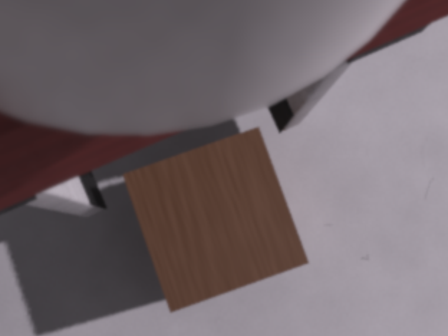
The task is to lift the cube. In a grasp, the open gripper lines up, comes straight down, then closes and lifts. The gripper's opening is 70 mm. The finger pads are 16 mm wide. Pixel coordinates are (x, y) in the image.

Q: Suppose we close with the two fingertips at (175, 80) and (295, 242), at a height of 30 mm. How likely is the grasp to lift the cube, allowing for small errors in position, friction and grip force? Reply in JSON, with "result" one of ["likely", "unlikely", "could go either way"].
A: {"result": "unlikely"}
